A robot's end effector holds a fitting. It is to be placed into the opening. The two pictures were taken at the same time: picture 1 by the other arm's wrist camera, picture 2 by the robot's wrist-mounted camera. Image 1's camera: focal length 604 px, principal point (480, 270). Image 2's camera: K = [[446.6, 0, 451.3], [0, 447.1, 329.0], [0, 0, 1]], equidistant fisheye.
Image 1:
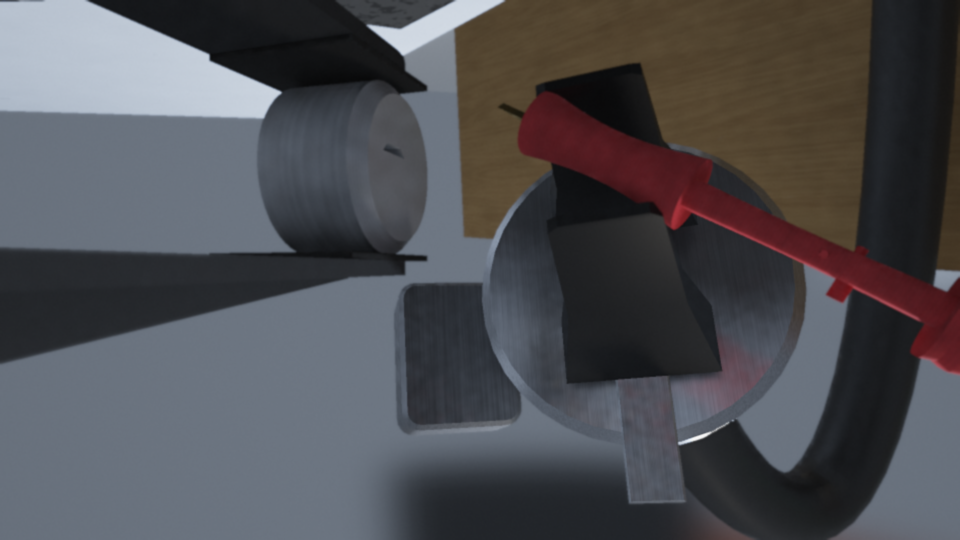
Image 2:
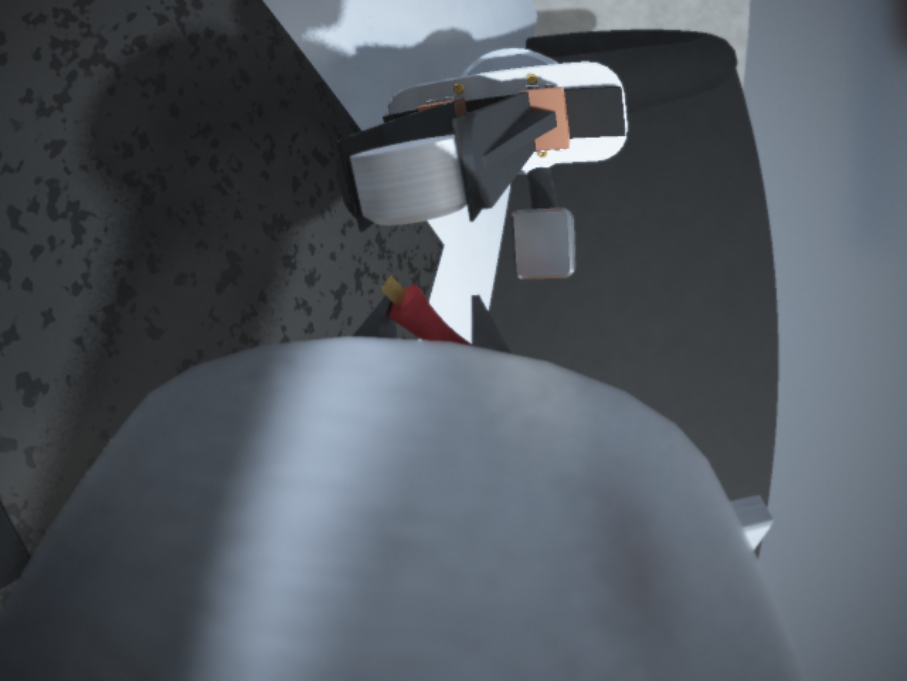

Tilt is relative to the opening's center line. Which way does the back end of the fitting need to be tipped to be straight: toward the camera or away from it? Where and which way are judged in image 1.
The back end needs to be tipped away from the camera.

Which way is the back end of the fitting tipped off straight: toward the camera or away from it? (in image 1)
The back end is tipped toward the camera.

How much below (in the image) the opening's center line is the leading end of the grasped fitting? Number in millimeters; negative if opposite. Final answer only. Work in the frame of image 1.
-5

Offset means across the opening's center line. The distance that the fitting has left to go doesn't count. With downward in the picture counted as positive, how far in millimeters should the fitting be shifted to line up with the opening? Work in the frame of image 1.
+5 mm

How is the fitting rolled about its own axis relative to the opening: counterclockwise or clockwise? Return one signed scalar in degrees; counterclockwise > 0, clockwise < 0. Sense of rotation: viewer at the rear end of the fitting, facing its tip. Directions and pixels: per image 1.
1

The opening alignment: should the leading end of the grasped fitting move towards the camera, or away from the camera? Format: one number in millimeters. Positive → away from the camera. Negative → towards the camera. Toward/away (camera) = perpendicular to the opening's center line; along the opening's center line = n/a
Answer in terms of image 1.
-11

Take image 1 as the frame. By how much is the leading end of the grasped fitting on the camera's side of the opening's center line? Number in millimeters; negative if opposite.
-11

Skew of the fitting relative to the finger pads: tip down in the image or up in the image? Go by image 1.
up

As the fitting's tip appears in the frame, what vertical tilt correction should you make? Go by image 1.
Tip tilted down
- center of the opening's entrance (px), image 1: (394, 150)
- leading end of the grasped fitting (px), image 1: (507, 109)
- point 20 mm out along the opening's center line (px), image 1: (525, 141)
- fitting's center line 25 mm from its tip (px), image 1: (648, 174)
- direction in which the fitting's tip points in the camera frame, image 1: [-0.76, -0.48, 0.44]
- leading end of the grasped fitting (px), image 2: (384, 283)
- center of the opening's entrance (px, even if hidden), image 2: (414, 209)
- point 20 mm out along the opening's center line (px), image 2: (429, 284)
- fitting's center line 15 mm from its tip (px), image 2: (426, 323)
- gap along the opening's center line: 15 mm
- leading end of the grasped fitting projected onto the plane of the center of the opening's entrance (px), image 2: (370, 223)
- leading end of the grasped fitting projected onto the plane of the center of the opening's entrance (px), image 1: (418, 116)

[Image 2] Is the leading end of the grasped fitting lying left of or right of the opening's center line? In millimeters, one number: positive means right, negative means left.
-11

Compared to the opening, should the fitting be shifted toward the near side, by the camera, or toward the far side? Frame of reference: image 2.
Toward the far side, 5 mm.

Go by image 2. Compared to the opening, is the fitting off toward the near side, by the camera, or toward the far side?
Toward the near side, 5 mm.
